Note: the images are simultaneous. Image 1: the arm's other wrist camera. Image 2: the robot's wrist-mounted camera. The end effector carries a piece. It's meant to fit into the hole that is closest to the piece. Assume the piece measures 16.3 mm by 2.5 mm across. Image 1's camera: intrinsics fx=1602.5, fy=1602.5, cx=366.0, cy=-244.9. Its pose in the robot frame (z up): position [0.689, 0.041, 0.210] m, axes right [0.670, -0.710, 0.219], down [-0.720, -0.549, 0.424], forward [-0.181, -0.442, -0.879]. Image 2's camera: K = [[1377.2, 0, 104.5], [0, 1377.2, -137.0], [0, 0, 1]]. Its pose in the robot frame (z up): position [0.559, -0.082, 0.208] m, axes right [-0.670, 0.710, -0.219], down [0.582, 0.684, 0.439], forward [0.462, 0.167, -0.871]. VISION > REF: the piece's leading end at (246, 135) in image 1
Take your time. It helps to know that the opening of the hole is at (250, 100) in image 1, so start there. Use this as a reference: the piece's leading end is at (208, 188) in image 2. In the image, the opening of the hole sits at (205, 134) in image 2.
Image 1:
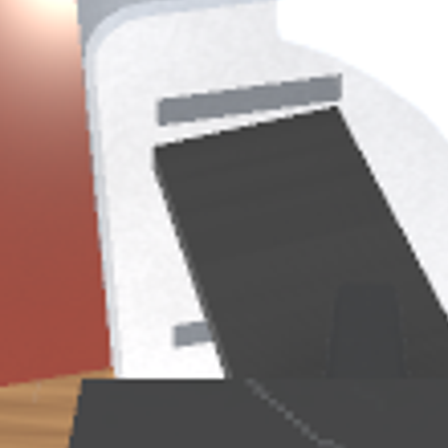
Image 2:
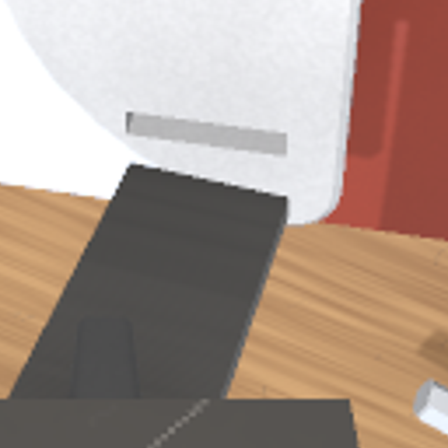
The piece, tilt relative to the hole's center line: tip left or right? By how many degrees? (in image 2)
Right, 7 degrees
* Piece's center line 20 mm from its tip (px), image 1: (317, 300)
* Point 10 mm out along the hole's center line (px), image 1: (268, 172)
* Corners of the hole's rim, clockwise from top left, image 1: (156, 99), (341, 73), (341, 100), (158, 126)
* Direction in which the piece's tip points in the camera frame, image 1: [-0.33, -0.41, 0.85]
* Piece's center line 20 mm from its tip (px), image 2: (147, 331)
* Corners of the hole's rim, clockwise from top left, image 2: (126, 111), (287, 133), (286, 156), (126, 134)
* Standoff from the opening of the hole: 6.6 mm
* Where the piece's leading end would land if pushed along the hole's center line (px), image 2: (218, 147)
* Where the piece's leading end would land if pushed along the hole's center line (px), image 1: (234, 88)

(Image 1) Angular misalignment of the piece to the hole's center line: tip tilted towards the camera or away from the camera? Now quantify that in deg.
Towards, 1 degree

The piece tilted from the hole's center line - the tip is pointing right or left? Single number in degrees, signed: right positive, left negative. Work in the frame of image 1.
-7
